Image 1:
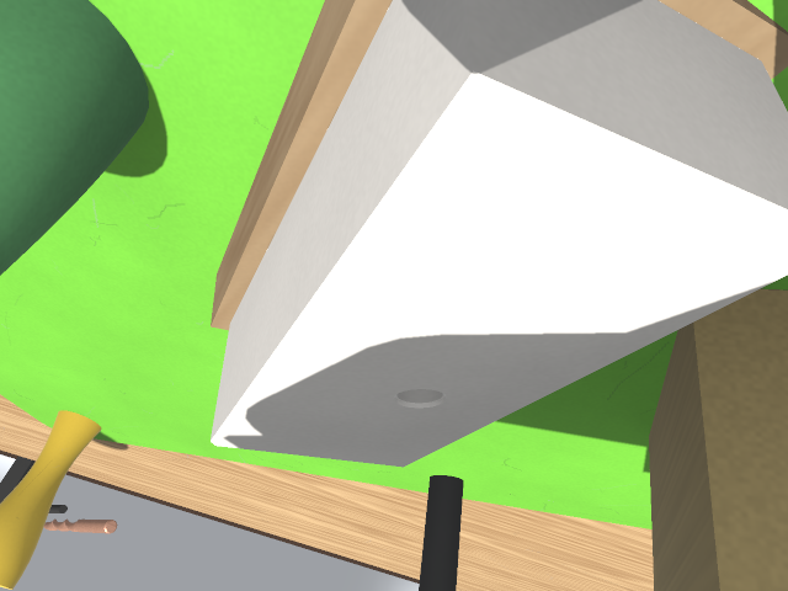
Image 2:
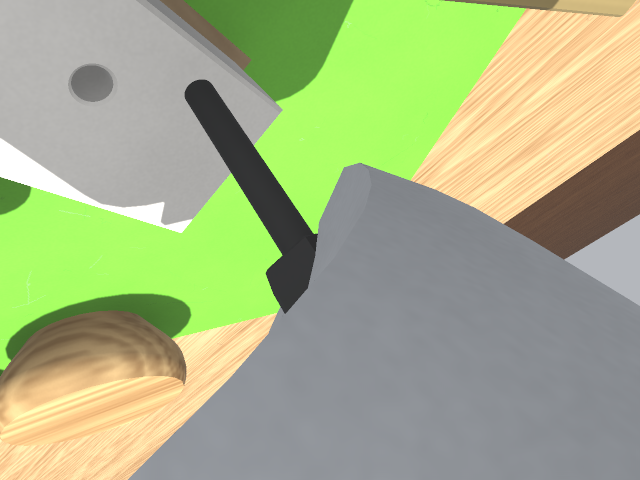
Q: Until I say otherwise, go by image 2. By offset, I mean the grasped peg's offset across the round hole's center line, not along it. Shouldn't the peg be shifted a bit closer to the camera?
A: Yes
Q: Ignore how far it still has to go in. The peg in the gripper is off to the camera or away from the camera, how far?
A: Away from the camera, 6.1 mm.
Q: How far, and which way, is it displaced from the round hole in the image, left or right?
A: 12.6 mm right
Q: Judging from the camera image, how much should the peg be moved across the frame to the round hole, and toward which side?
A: 12.6 mm toward the left
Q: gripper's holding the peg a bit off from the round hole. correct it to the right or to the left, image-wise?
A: to the left
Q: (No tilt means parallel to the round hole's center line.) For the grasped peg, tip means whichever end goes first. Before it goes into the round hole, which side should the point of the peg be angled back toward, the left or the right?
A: It should be angled back toward the left.
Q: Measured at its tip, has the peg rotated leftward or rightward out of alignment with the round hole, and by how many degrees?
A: Rightward, 5°
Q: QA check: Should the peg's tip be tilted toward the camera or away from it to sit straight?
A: The tip should be tilted 6° away from the camera.
